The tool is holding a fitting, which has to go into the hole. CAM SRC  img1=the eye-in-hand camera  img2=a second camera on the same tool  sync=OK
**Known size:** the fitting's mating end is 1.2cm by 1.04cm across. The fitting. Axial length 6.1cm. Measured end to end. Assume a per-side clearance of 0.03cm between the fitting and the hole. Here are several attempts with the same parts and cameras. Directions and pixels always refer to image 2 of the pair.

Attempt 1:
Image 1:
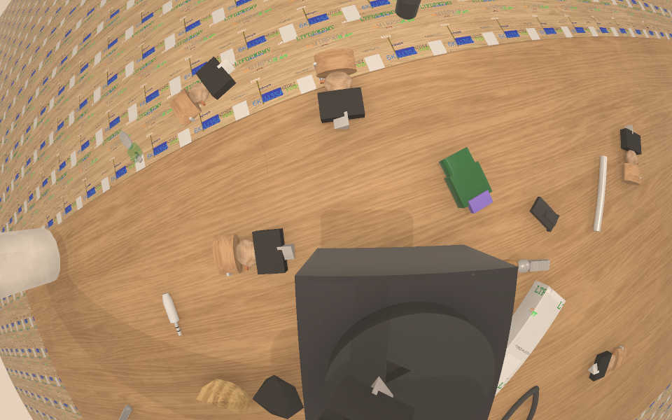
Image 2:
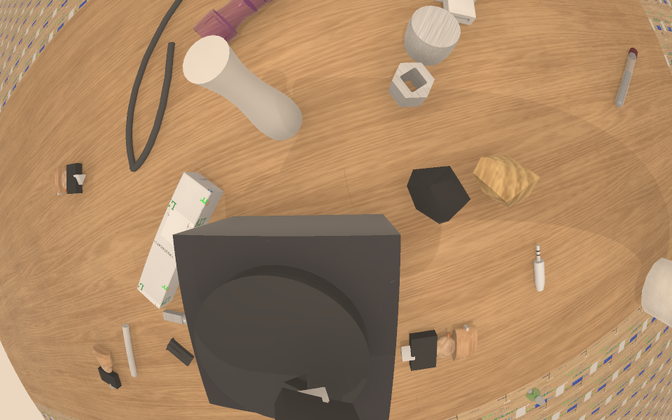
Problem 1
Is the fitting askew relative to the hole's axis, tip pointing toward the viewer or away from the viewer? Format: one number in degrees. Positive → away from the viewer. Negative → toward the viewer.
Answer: +8

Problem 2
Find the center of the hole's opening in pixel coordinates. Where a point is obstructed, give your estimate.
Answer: (299, 383)

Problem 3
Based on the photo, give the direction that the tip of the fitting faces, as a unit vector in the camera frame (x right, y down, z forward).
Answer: [-0.21, -0.03, 0.98]

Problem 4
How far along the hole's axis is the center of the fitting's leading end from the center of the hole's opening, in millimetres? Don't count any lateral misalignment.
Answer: 9.4 mm

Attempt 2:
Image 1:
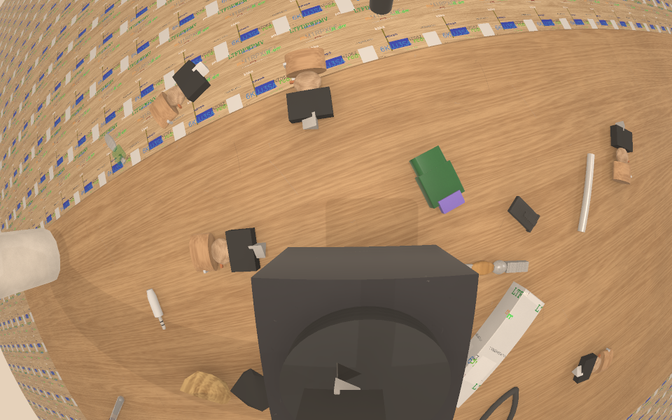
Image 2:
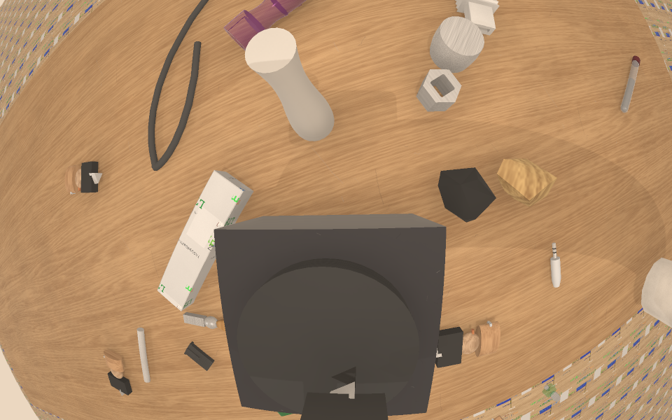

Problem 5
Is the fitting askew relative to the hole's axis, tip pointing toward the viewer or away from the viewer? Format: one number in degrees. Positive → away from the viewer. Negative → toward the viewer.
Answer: 0

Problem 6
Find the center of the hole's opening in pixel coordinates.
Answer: (347, 377)

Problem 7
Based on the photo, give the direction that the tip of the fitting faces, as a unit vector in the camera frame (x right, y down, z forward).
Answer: [0.07, -0.06, 1.00]

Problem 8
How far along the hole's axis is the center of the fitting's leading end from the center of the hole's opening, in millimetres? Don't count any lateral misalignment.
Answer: 10.5 mm

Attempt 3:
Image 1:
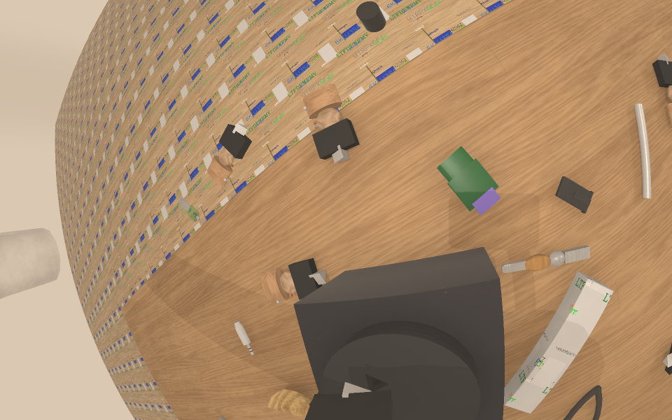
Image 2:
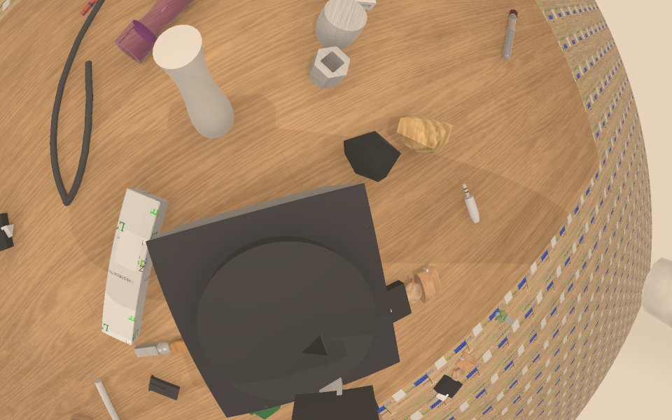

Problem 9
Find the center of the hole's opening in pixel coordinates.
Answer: (317, 347)

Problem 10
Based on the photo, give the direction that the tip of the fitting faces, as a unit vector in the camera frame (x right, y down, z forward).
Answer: [-0.02, -0.11, 0.99]

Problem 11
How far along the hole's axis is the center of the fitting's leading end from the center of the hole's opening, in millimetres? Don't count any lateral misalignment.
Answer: 19.9 mm
